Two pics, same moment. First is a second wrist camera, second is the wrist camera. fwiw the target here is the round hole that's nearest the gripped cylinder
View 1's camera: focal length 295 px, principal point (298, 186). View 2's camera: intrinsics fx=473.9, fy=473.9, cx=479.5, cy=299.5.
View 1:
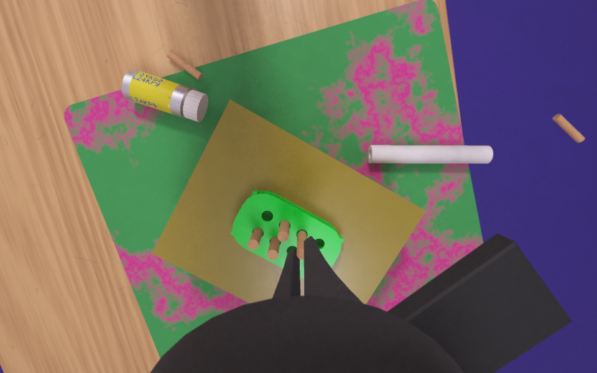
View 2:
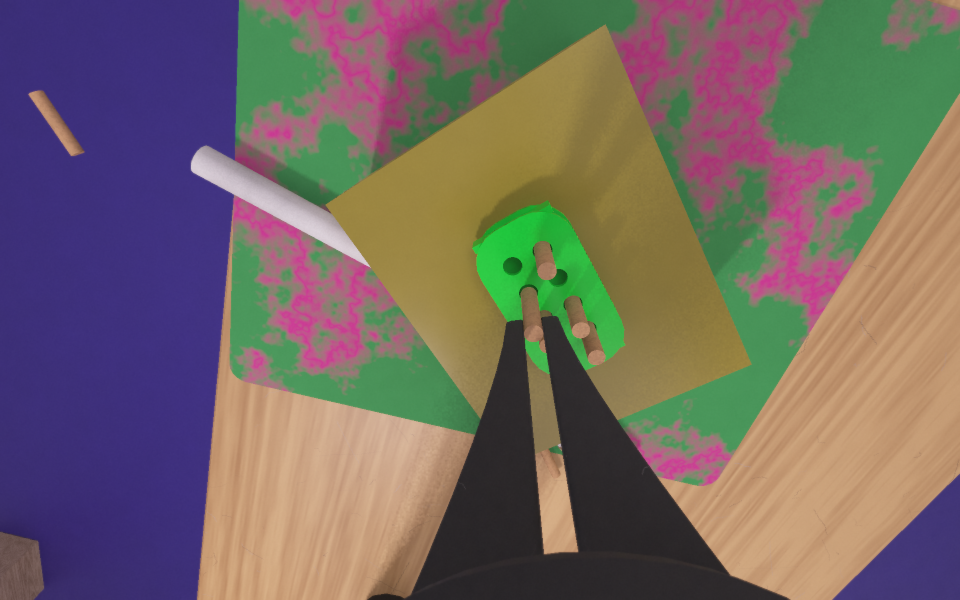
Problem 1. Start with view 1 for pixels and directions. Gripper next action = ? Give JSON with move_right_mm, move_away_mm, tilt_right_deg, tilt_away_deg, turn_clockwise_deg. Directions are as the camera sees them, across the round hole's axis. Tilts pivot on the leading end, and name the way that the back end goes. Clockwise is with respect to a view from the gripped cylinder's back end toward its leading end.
{"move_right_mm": 0.0, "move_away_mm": 0.0, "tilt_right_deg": 1, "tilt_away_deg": 0, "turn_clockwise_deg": 0}
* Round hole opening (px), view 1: (301, 234)
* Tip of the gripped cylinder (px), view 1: (301, 235)
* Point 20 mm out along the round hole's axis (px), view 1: (302, 245)
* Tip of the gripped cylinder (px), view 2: (528, 294)
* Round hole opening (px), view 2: (528, 293)
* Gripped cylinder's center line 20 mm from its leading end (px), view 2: (531, 316)
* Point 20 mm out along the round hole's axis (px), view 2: (531, 314)
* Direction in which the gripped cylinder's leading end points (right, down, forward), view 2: [0.04, -0.42, 0.90]
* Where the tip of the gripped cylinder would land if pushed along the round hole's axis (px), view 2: (528, 293)
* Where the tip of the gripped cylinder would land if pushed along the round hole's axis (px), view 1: (301, 234)
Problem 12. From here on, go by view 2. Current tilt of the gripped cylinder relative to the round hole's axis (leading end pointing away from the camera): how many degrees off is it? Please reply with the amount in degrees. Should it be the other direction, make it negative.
0
